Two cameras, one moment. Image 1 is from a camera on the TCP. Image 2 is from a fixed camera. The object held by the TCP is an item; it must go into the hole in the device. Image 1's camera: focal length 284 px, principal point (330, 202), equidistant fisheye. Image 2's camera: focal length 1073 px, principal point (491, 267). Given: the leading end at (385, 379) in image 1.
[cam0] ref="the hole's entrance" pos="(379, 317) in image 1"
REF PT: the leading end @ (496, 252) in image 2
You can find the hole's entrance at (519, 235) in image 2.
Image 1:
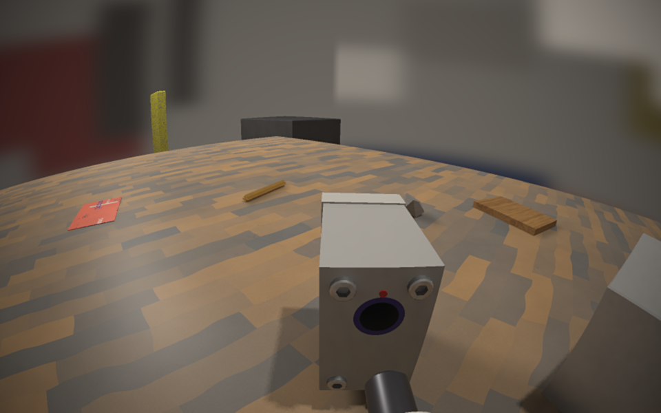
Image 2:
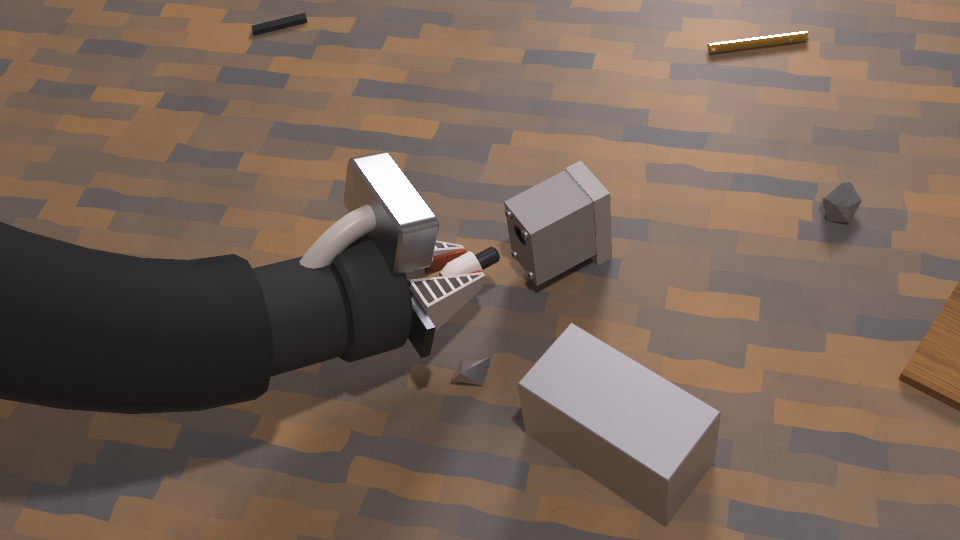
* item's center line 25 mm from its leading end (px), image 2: (459, 272)
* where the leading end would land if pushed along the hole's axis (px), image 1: (376, 330)
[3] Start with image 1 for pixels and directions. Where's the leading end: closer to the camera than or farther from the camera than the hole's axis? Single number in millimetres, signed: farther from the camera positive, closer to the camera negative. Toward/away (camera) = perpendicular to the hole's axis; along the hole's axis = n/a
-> 4.8
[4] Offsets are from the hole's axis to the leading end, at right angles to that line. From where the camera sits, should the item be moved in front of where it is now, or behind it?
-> in front
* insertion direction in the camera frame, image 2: [0.86, -0.46, 0.22]
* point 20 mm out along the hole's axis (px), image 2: (489, 250)
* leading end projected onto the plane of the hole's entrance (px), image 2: (520, 240)
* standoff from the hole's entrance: 16.1 mm
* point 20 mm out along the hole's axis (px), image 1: (392, 381)
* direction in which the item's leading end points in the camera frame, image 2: [0.85, -0.46, 0.26]
